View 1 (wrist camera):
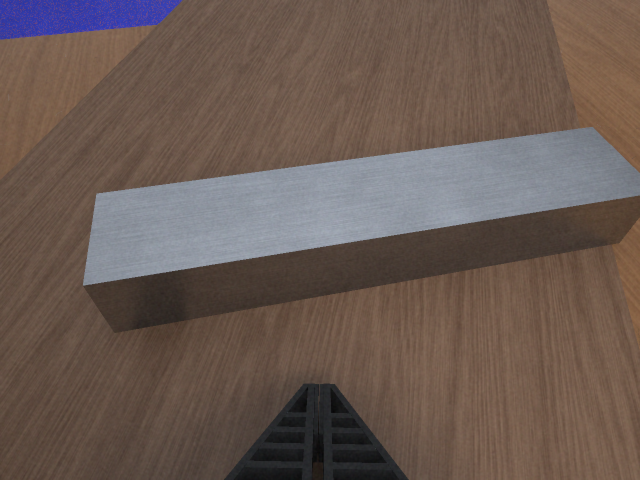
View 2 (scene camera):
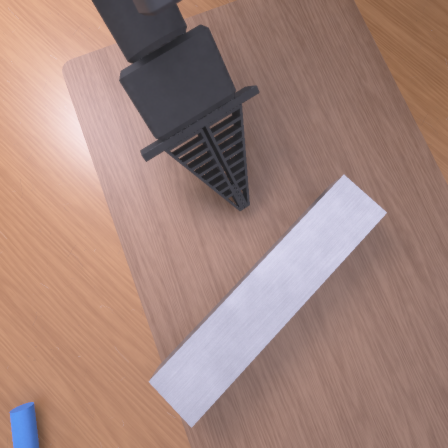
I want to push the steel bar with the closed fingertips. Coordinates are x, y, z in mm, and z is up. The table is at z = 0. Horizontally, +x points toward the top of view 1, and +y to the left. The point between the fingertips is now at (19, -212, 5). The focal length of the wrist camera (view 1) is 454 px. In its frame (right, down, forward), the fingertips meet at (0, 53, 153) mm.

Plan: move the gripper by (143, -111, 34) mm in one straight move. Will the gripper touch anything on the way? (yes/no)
yes

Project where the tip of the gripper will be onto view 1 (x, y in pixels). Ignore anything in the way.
(548, 80)

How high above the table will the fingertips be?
40 mm
